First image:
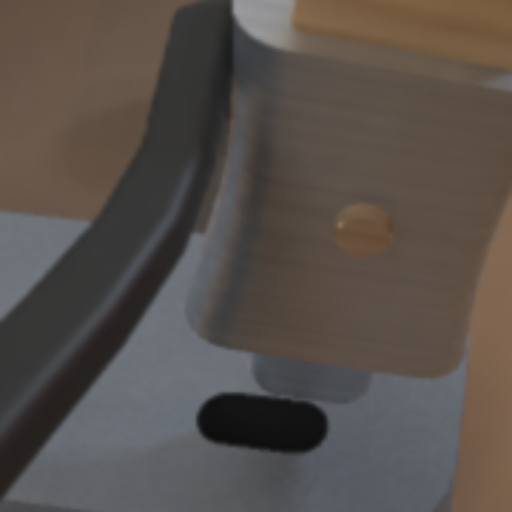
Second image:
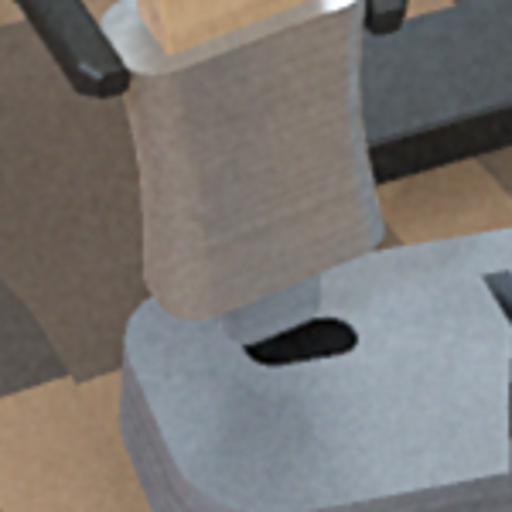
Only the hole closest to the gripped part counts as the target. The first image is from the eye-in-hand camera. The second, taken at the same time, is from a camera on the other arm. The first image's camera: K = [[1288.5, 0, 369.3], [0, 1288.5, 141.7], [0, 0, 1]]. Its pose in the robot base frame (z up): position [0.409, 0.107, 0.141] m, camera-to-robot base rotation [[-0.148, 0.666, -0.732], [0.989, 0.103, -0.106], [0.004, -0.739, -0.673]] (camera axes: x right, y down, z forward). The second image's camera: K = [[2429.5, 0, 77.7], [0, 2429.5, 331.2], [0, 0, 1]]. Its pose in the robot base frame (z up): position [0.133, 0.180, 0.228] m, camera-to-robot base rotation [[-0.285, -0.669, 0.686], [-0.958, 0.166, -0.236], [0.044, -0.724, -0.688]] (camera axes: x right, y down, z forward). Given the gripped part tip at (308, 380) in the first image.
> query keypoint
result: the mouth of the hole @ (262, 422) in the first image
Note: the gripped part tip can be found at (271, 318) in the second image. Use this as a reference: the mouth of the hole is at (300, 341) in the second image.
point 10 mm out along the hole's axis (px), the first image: (257, 365)
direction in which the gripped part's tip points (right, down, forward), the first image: [-0.20, 0.71, 0.67]
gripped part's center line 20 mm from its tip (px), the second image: (257, 199)
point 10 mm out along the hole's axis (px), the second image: (309, 280)
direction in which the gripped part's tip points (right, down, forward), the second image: [0.14, 0.67, 0.73]
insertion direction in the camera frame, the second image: [-0.04, 0.72, 0.69]
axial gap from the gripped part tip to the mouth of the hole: 6.4 mm
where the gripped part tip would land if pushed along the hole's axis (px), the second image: (266, 357)
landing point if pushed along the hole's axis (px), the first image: (310, 416)
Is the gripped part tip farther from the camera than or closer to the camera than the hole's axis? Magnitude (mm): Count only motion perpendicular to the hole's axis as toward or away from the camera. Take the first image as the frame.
0.3 mm farther
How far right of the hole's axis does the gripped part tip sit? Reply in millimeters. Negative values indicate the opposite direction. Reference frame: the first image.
5.3
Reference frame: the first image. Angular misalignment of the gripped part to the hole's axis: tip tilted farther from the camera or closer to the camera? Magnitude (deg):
2 degrees farther
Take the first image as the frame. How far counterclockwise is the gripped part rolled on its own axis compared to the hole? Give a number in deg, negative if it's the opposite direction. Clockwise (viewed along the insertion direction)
6
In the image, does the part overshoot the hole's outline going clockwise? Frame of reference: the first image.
No.
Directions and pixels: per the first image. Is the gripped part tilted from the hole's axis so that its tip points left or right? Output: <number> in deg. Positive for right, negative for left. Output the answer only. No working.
-11
